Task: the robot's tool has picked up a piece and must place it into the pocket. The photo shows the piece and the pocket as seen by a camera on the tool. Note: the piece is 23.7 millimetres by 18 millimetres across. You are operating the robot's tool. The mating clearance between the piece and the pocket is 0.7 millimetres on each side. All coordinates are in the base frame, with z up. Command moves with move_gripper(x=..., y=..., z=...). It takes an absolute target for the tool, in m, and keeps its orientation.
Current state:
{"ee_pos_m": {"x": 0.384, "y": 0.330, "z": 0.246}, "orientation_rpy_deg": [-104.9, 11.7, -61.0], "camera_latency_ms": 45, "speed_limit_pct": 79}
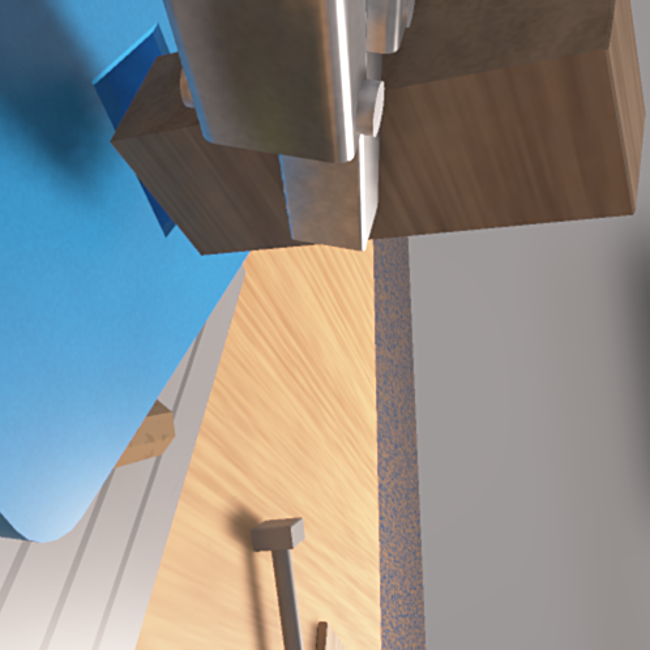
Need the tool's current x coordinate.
0.384
